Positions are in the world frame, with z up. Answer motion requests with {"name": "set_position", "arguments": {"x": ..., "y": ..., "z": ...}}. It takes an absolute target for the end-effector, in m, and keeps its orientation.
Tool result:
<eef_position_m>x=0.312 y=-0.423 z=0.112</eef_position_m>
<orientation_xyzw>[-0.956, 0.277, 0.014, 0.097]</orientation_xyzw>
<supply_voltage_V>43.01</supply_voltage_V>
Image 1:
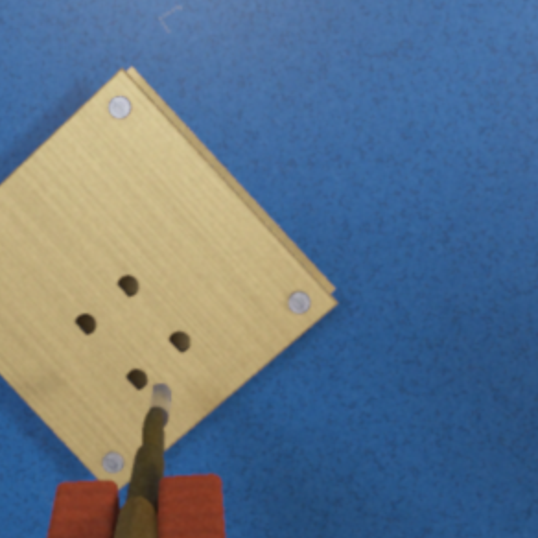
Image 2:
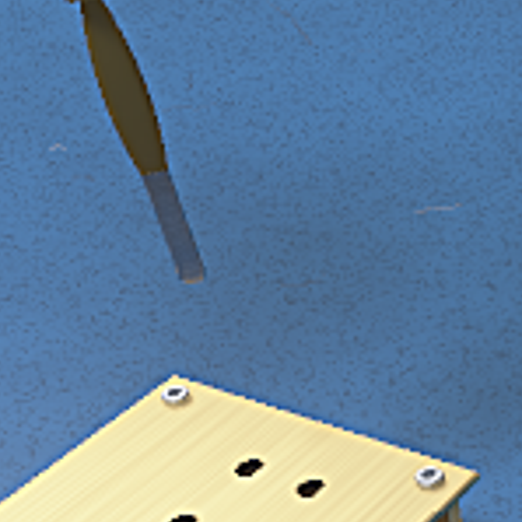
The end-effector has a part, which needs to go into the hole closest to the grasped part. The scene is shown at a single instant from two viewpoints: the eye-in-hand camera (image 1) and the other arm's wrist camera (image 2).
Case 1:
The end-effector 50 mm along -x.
{"name": "set_position", "arguments": {"x": 0.262, "y": -0.423, "z": 0.112}}
